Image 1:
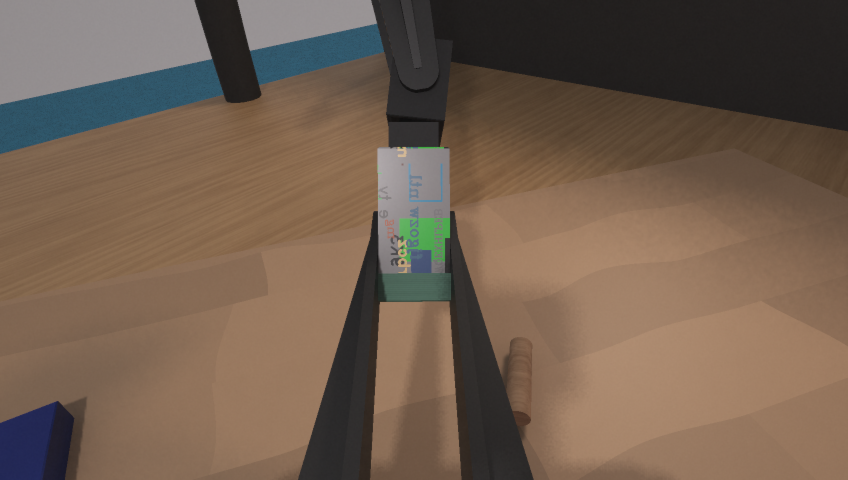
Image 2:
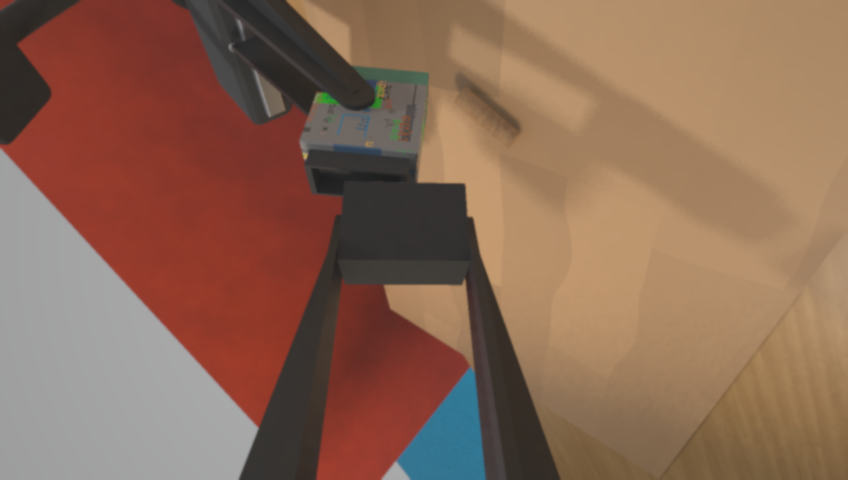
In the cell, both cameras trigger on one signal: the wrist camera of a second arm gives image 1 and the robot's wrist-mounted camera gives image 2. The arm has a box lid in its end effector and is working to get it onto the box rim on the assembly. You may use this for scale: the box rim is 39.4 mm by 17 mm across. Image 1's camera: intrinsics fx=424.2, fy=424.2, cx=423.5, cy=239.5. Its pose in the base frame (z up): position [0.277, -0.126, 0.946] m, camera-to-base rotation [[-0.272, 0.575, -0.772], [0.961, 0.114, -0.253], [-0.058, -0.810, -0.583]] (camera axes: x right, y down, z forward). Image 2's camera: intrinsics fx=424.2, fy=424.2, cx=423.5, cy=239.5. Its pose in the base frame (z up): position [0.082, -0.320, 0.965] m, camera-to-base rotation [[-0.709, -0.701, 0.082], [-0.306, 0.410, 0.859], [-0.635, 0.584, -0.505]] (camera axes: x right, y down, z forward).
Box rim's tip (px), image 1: [413, 135]
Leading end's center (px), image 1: [415, 137]
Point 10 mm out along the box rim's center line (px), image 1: [413, 109]
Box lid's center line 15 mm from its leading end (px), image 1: [419, 103]
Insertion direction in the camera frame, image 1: [0.01, 1.00, 0.01]
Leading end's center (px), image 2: [405, 198]
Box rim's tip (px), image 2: [357, 184]
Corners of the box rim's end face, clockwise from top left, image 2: [303, 165], [406, 174], [406, 203], [311, 194]
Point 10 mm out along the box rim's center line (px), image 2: [352, 204]
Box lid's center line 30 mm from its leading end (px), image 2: [404, 268]
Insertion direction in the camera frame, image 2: [0.09, -0.82, 0.56]
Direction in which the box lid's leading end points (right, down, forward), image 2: [-0.01, -0.89, 0.46]
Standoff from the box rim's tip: 3.8 mm
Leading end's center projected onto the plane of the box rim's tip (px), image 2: [406, 190]
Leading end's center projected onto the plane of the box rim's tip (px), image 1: [415, 146]
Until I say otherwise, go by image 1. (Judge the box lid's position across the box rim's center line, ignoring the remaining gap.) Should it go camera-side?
Yes.
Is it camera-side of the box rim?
No.
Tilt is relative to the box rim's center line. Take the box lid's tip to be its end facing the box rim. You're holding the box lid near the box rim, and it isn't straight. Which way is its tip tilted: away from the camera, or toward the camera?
toward
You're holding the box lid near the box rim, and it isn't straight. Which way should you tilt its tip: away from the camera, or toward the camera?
away
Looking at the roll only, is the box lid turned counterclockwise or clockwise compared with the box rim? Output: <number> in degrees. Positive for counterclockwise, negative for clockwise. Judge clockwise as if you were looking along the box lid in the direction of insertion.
0
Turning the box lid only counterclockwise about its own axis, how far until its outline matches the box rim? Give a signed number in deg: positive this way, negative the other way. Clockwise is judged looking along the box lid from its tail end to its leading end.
0
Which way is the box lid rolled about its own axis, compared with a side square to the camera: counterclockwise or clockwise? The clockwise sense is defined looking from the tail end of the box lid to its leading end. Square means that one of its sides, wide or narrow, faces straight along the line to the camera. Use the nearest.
Clockwise
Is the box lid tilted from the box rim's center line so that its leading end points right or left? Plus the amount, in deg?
Left, 6 deg
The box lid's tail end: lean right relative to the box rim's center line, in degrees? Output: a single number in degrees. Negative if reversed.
+6
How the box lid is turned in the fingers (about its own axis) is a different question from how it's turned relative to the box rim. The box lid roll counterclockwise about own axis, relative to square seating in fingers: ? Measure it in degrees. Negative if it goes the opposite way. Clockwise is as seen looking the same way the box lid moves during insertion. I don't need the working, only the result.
0
